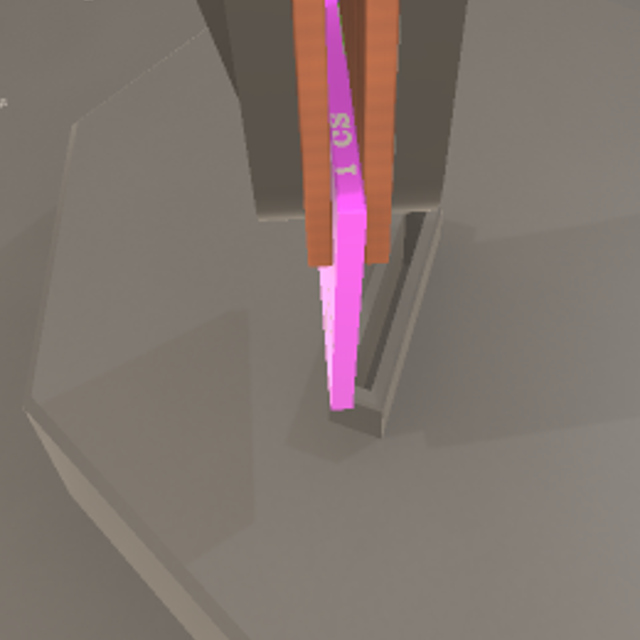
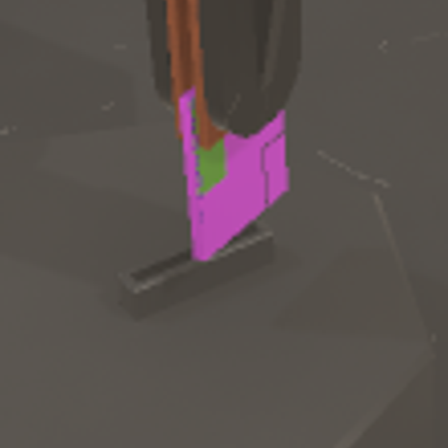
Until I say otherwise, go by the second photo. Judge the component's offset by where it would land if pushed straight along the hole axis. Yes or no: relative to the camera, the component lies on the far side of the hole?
No
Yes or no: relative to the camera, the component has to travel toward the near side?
No
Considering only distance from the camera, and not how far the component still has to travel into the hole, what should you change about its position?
Move it farther from the camera
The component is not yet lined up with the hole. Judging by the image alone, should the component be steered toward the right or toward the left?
Toward the left
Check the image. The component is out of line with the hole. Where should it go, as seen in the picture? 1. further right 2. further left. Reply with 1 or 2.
2
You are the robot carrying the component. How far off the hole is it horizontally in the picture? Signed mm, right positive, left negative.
+8 mm
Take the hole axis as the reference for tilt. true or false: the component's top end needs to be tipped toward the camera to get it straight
true
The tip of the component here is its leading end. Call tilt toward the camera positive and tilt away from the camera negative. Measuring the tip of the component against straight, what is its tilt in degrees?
+2°
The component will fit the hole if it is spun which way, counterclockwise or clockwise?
clockwise
